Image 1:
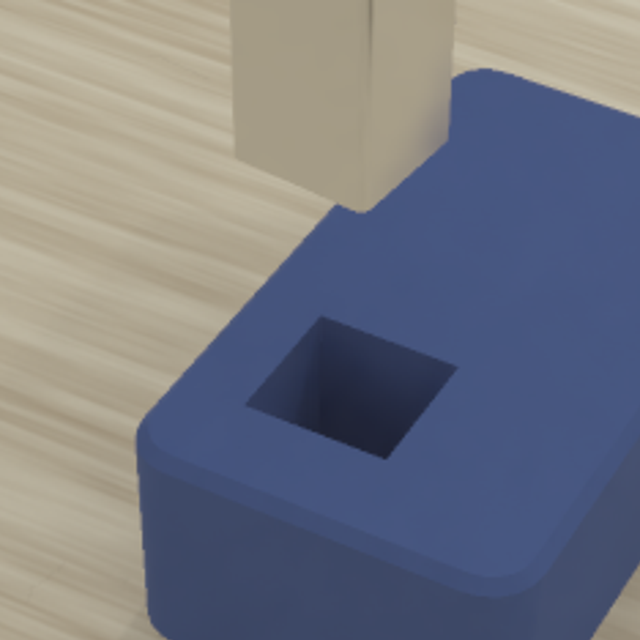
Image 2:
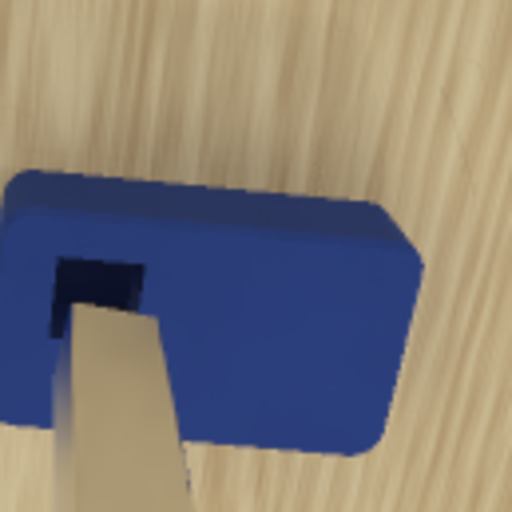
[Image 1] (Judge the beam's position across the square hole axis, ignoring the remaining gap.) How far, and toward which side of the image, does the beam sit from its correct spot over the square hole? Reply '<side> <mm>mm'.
left 1.5mm

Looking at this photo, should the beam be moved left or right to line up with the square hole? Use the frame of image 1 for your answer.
It should be moved right.

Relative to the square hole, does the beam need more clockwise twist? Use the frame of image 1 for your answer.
No.

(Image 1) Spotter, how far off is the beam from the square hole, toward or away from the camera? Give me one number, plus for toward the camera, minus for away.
-1.4 mm
